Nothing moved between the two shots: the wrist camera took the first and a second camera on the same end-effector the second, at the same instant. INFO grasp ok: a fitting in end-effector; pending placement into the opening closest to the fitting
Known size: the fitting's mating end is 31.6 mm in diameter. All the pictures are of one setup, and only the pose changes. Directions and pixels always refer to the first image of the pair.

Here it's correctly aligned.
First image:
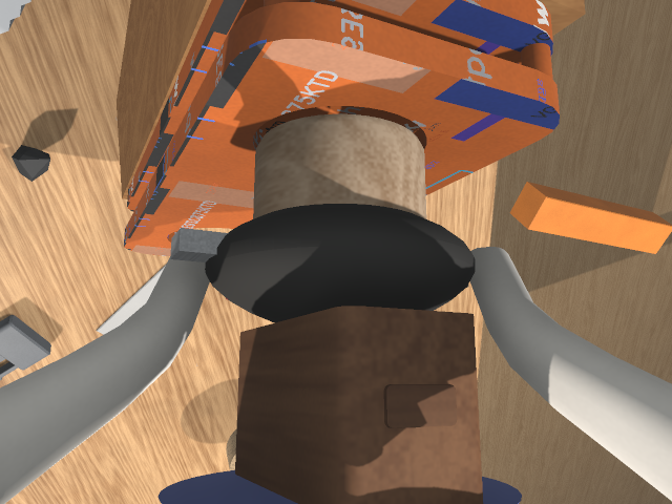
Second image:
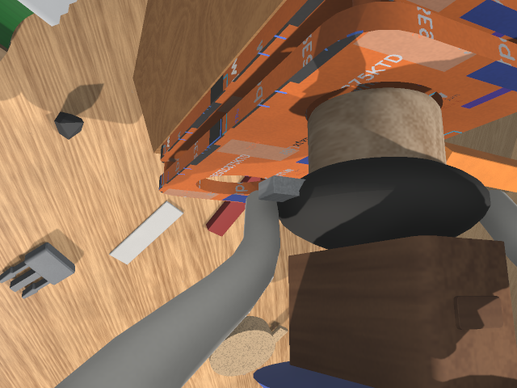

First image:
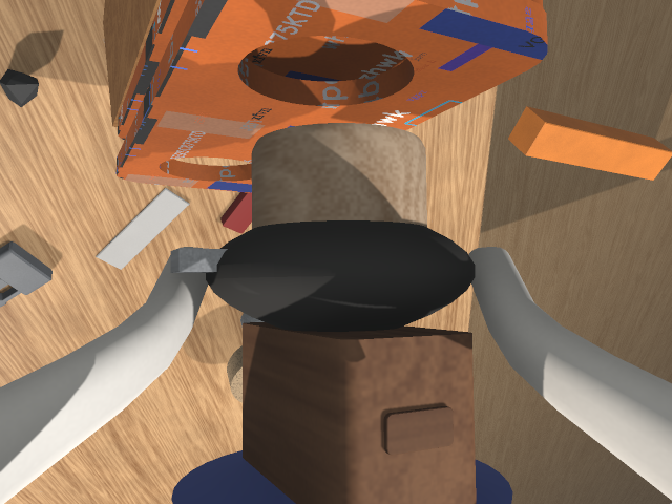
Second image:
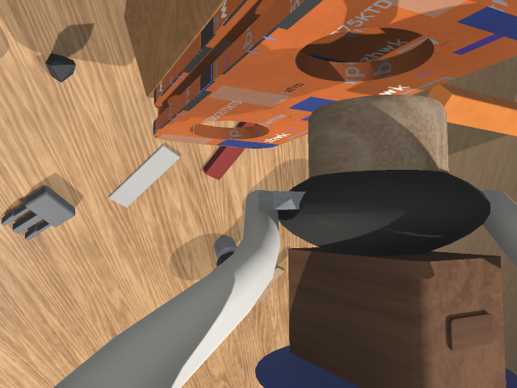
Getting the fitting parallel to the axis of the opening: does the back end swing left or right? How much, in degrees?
Left, 1 deg
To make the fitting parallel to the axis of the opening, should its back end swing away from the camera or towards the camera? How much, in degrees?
Towards, 2 deg
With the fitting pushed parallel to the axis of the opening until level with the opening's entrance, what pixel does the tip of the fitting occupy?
[338, 74]
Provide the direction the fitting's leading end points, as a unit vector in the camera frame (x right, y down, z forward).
[-0.01, -1.00, 0.06]
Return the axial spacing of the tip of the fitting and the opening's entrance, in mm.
13.6 mm

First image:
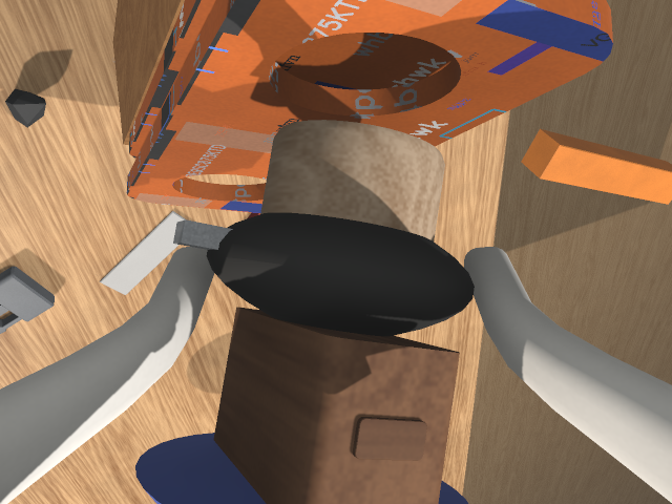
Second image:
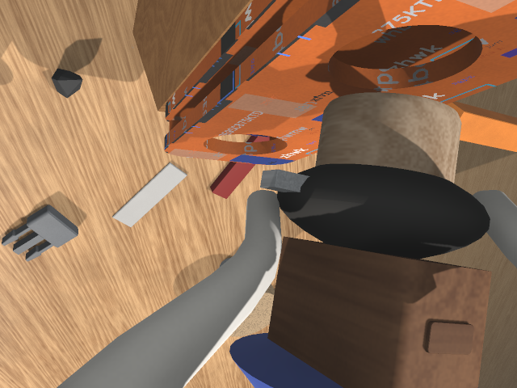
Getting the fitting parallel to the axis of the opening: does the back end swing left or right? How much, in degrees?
Right, 9 deg
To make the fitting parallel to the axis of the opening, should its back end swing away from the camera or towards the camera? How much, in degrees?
Towards, 3 deg
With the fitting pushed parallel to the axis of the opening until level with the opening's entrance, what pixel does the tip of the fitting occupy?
[359, 99]
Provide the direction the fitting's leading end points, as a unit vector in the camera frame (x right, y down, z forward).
[0.16, -0.98, 0.08]
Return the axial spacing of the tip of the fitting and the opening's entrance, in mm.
9.3 mm

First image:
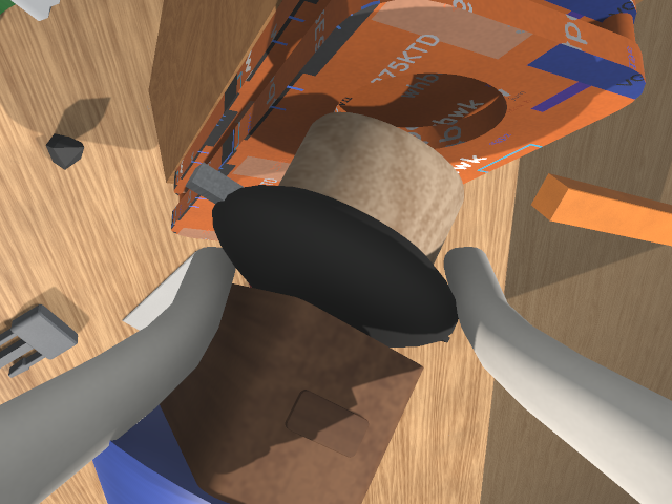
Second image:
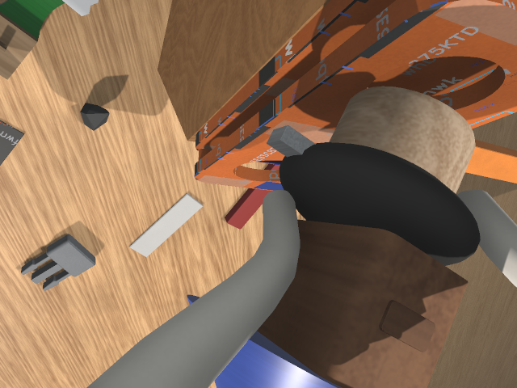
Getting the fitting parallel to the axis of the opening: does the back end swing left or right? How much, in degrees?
Right, 26 deg
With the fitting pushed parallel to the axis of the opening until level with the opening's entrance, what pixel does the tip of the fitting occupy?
[387, 117]
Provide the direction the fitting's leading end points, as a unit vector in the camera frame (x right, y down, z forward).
[0.45, -0.87, 0.19]
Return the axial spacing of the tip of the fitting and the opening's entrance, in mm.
8.8 mm

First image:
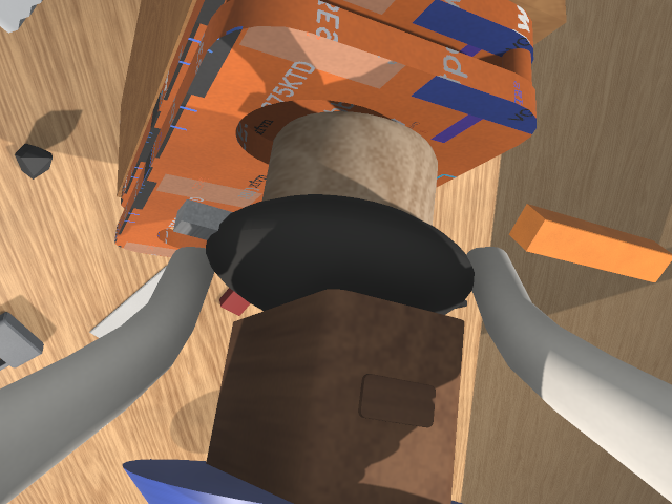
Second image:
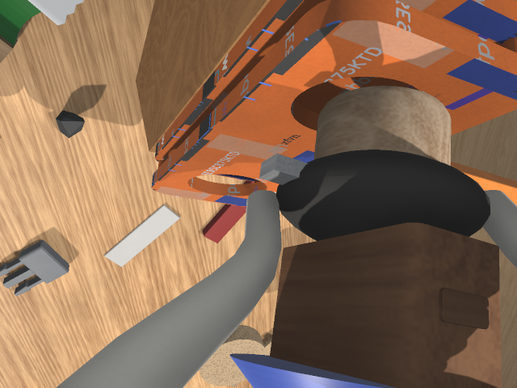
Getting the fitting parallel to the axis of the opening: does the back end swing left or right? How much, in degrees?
Right, 5 deg
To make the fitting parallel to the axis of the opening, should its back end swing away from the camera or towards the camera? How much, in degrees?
Away, 2 deg
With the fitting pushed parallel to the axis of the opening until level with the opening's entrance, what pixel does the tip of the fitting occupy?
[355, 145]
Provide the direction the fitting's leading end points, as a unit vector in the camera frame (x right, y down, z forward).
[0.14, -0.95, 0.29]
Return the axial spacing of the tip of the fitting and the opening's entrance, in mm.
1.6 mm

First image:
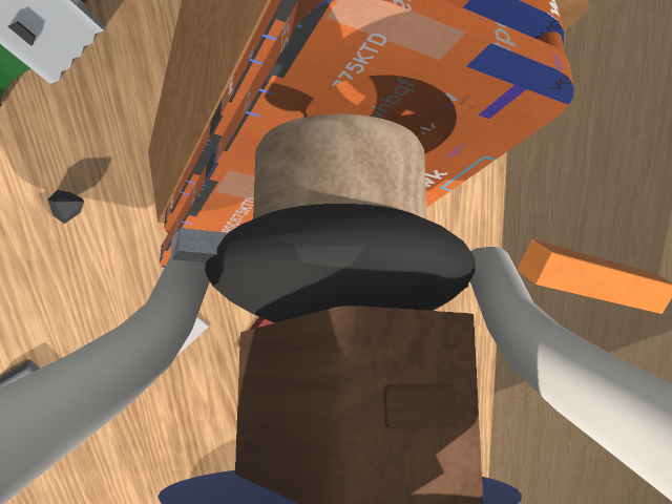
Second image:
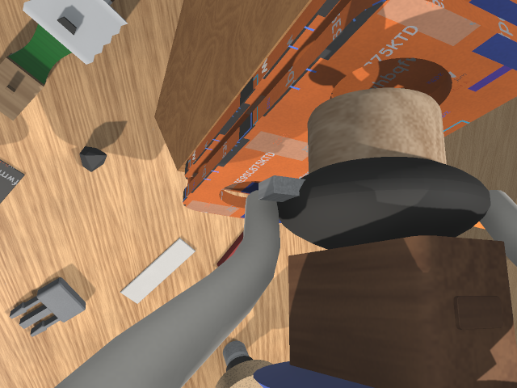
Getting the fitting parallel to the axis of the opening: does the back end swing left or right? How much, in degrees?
0 deg
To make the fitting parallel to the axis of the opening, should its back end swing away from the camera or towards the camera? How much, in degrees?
Towards, 9 deg
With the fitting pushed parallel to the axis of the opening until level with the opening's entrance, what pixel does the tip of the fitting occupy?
[340, 94]
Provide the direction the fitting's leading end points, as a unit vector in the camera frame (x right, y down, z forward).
[0.00, -0.98, 0.22]
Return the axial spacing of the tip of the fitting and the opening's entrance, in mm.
12.8 mm
